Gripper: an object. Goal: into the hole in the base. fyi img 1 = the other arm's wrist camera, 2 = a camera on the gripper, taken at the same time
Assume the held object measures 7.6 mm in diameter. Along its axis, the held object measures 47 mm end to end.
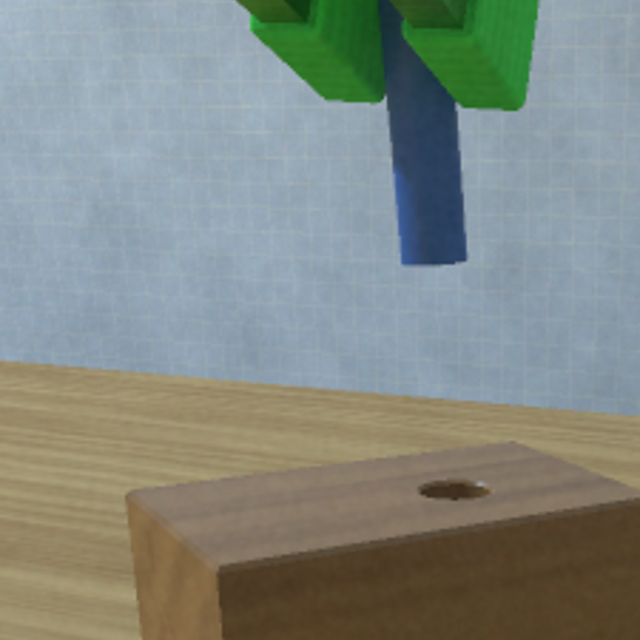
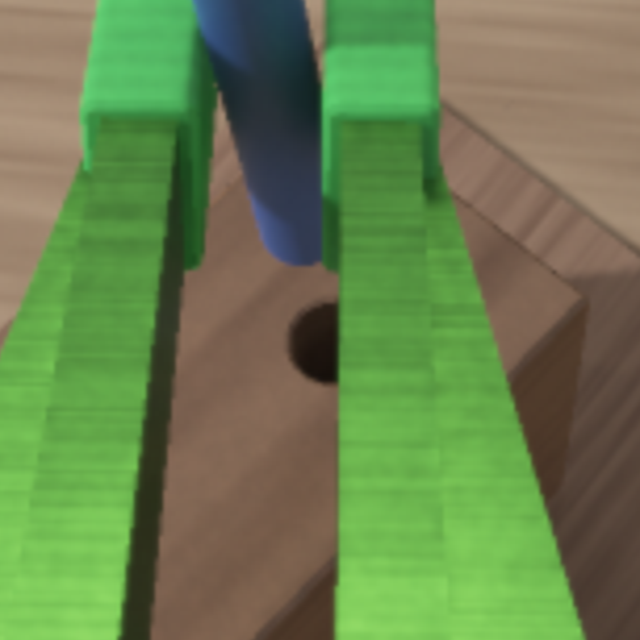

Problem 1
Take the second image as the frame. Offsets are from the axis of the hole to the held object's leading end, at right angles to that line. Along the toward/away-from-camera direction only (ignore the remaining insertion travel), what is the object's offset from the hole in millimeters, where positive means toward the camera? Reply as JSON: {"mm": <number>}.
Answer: {"mm": 1.4}
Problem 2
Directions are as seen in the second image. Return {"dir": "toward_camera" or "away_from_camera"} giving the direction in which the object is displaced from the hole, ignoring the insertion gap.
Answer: {"dir": "toward_camera"}
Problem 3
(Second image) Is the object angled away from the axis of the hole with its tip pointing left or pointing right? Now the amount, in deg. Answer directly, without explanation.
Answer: 3° right
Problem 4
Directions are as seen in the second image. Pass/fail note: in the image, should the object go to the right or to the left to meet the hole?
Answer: To the right
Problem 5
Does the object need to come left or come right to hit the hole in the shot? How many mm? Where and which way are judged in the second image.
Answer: Right, 1.7 mm
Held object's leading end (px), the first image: x=434, y=262
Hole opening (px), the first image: x=455, y=489
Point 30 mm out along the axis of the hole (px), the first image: x=451, y=231
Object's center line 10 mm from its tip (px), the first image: x=427, y=168
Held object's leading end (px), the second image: x=304, y=225
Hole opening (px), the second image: x=335, y=341
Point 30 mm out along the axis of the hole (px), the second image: x=321, y=190
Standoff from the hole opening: 26.8 mm
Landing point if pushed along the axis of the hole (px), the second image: x=319, y=356
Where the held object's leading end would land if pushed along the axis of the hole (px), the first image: x=439, y=491
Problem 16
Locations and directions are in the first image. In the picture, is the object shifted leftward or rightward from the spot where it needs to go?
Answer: It's shifted leftward.
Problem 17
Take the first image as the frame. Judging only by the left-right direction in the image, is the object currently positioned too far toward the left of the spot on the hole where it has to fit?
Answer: Yes
